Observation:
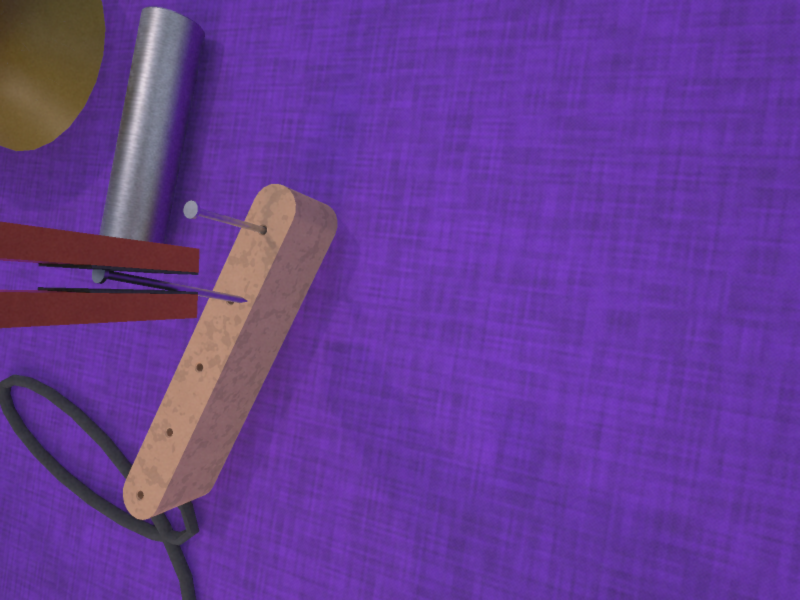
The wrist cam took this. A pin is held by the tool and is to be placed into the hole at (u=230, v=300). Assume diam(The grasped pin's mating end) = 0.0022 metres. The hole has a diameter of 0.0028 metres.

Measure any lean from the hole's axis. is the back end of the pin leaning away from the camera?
yes
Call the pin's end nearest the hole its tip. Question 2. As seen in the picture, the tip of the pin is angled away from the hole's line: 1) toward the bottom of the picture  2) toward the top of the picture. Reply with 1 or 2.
1
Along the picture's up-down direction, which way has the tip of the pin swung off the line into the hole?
Downward
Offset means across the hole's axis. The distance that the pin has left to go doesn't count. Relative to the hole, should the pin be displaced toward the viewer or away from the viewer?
Away from the viewer
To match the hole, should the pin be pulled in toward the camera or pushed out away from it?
Pushed out
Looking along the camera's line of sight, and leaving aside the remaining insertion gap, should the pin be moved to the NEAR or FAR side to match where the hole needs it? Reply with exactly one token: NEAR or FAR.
FAR
